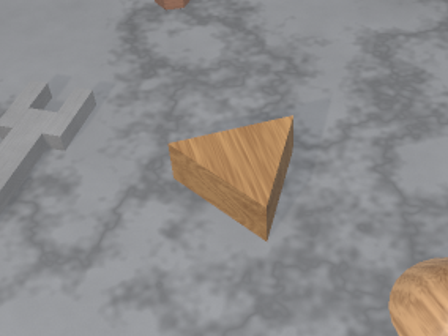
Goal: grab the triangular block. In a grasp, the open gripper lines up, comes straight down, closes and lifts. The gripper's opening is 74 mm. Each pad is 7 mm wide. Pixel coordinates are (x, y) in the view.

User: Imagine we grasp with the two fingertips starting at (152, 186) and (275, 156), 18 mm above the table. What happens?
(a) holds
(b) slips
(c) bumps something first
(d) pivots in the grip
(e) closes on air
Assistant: c
